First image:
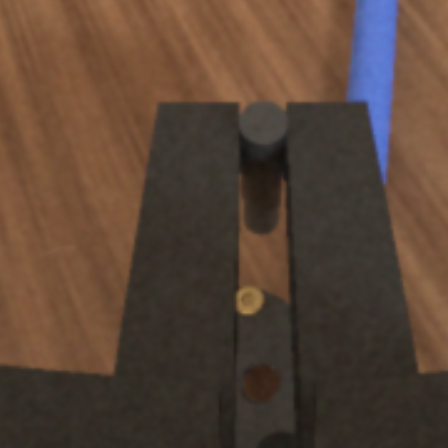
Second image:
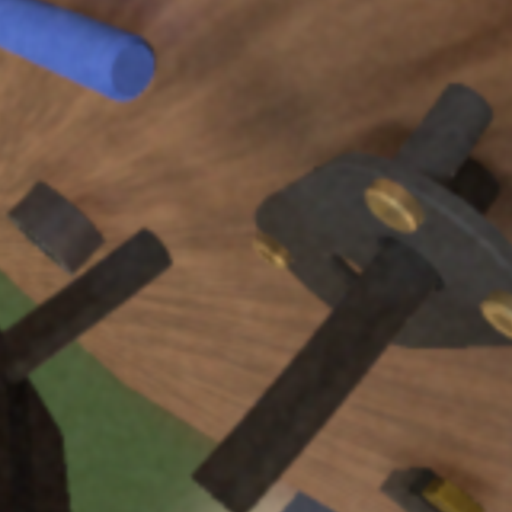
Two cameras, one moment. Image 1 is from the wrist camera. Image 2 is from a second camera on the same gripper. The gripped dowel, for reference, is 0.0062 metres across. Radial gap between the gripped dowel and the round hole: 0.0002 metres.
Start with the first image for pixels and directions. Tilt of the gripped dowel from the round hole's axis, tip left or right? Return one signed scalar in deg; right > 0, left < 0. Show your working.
Tip at (261, 217)
30 mm back along its center line: (262, 148)
If it were straight, that would be at (210, 145)
The difference has a component of 51.0 px right
At about 7.12 px/mm, that's 51.0 / 7.12 = 7.2 mm
Its back end leans asin(7.2 / 30) = 14° that way, so its tip points left
So: -14
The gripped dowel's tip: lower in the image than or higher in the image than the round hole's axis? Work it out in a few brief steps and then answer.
Tip at (261, 217), round hole at (260, 383)
Gap along the axis ≈ 8.3 mm
Pushed straight in, it lands at (271, 232)
Its miss has a component of 150.1 px up in the image
Scale that way ≈ 5.44 px/mm
Offset = 150.1 / 5.44 = 27.6 mm
So: higher
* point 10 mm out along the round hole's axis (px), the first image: (245, 375)
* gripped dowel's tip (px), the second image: (156, 247)
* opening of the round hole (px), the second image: (352, 275)
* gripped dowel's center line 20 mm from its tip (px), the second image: (30, 342)
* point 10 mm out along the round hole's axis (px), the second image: (294, 347)
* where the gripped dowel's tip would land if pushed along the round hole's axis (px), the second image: (199, 199)
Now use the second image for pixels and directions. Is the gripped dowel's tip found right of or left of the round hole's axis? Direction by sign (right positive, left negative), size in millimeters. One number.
-19.8
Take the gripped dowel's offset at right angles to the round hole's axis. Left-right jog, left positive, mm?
-19.8 mm
